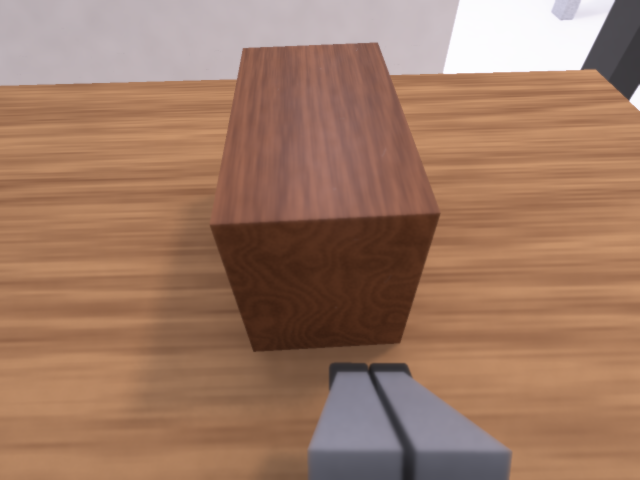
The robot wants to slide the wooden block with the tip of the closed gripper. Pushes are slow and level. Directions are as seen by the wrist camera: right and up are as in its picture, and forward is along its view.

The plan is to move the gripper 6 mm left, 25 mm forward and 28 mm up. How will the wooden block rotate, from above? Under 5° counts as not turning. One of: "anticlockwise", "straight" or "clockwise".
straight
